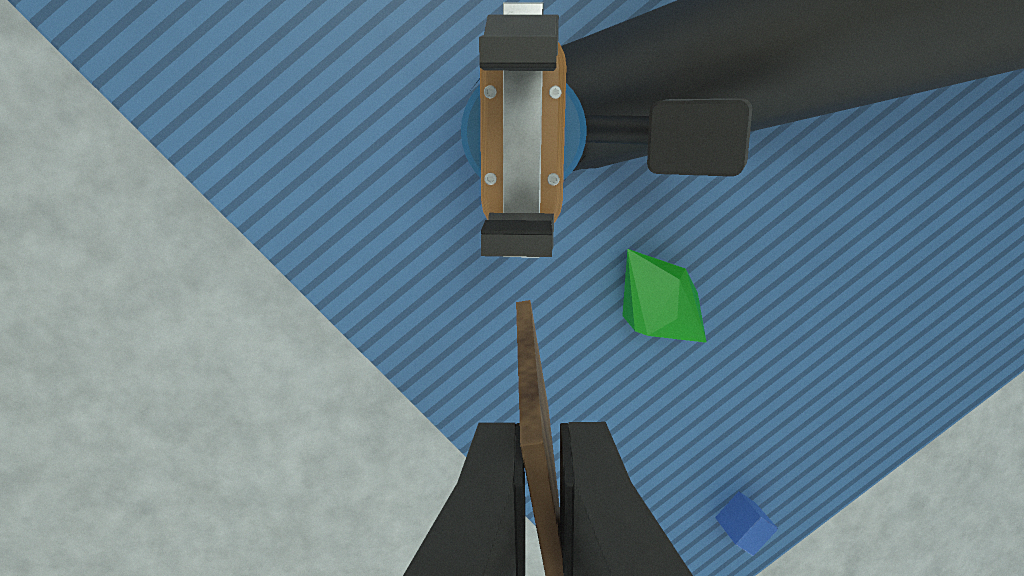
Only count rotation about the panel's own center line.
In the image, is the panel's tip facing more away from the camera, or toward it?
away

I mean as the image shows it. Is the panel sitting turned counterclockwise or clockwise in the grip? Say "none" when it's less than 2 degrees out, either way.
counterclockwise
